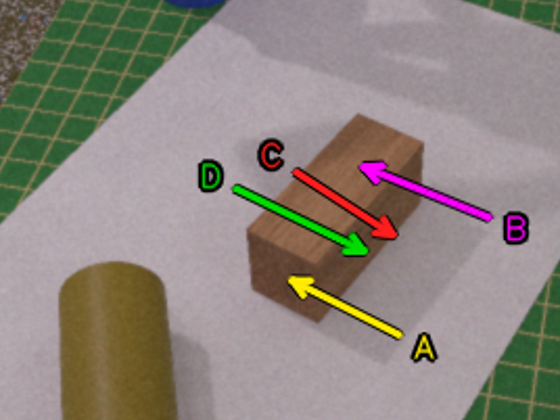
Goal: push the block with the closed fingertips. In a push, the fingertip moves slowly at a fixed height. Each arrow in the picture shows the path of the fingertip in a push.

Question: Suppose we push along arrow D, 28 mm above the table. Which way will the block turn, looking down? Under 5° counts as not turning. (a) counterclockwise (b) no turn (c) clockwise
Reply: a
